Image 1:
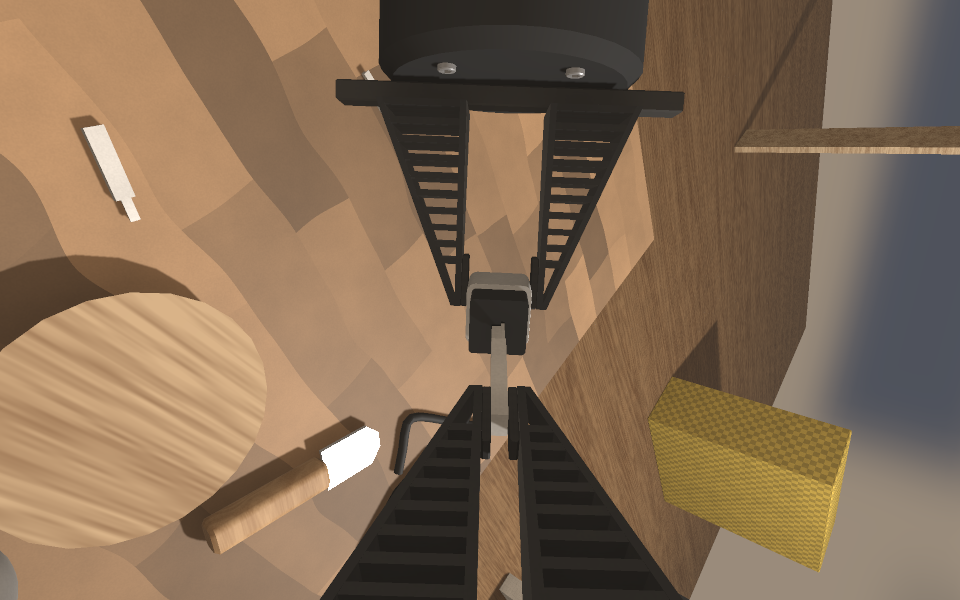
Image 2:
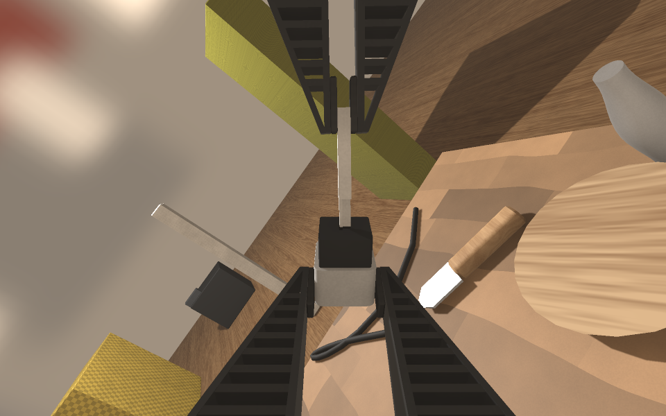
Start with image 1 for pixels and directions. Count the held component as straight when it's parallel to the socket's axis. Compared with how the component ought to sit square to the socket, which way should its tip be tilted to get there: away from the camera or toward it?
Away from the camera
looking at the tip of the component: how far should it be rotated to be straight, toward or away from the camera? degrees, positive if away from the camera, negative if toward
+15°
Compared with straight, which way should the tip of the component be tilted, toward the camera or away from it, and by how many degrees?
Away from the camera, 15°
